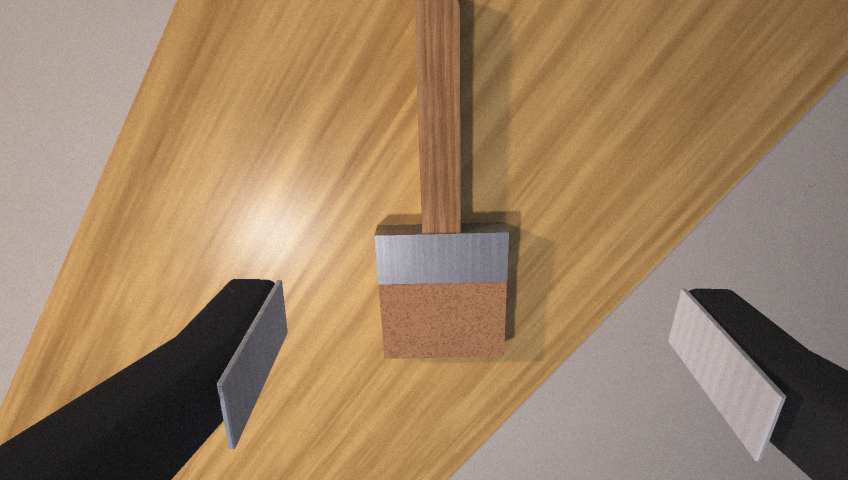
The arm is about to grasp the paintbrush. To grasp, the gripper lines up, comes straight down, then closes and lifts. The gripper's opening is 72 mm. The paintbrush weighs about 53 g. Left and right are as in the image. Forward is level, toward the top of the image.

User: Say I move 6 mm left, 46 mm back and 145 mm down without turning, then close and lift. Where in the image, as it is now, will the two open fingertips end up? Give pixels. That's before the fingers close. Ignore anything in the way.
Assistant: [363, 231] and [511, 234]

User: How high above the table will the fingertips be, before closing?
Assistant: 5 mm

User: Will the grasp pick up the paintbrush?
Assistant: Yes.

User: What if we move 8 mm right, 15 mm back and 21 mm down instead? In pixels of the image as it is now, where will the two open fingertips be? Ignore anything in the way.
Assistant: [348, 316] and [656, 322]

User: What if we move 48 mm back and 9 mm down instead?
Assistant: [317, 459] and [617, 466]

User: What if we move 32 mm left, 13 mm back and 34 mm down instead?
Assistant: [201, 280] and [481, 286]
